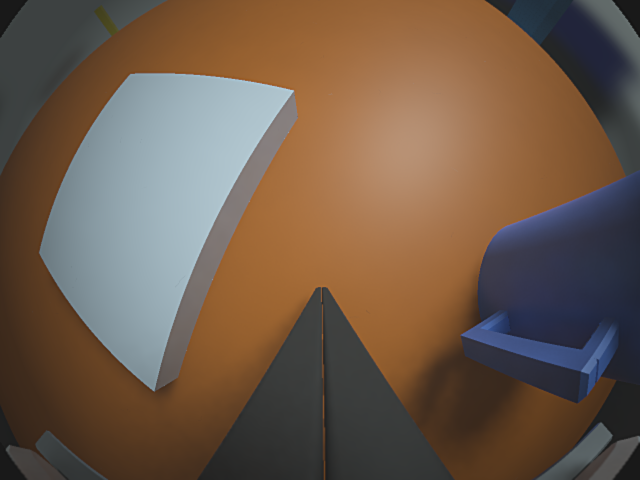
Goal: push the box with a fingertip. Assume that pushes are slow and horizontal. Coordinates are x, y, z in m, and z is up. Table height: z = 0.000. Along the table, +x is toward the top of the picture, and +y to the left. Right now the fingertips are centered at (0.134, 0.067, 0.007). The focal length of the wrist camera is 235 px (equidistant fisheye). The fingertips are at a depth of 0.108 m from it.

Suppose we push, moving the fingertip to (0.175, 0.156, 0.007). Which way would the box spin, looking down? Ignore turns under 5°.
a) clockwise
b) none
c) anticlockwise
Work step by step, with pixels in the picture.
The push goes from (321, 290) to (167, 212).
In the picture, it goes mostly left.
The center of mass is at (125, 189). Projected to the push's height, it's at (130, 192).
The push's line passes through the center of mass.
Pushing left, through the center of mass, slides it with almost no turn.
Answer: b
